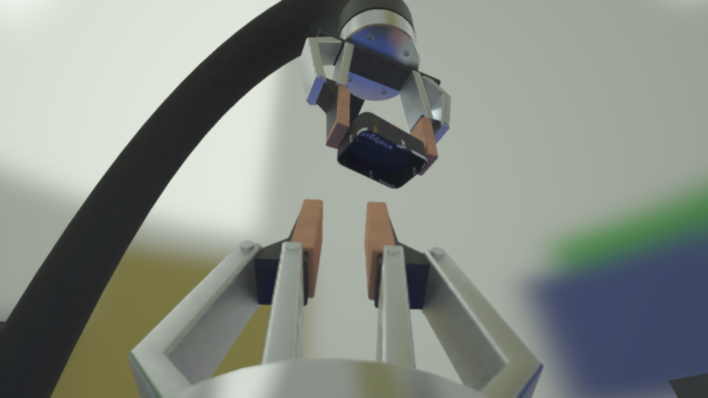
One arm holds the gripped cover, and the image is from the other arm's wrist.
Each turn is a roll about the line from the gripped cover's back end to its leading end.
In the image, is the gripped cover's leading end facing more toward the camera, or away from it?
Toward
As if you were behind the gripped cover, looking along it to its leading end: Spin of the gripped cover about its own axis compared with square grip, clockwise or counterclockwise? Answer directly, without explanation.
Counterclockwise
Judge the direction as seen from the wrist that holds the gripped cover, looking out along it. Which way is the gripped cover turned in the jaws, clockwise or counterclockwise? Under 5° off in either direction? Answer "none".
Counterclockwise
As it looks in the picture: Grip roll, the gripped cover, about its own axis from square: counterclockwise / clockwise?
Clockwise
